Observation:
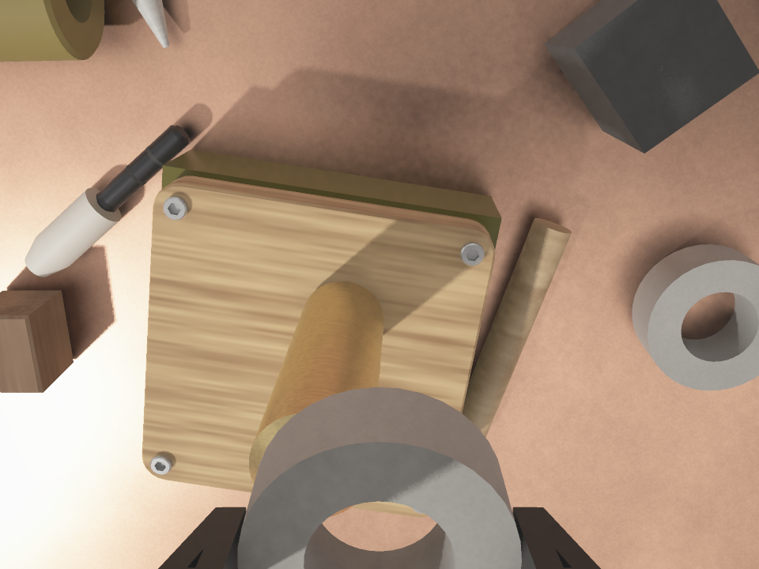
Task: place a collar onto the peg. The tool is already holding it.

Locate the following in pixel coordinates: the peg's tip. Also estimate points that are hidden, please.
(308, 474)

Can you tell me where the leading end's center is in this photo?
(379, 497)

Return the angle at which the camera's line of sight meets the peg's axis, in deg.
35

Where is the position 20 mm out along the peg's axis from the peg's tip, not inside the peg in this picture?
(288, 566)

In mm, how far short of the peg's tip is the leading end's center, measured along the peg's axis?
3.4 mm

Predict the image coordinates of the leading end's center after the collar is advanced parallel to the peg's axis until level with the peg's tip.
(380, 483)

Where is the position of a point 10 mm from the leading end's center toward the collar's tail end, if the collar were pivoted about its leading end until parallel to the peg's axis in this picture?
(376, 542)

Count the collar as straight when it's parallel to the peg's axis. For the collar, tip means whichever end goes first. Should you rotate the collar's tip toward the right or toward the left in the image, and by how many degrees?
Toward the right, 2°

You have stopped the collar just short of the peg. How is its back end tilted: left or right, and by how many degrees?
Right, 2°

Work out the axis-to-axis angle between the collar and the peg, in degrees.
2
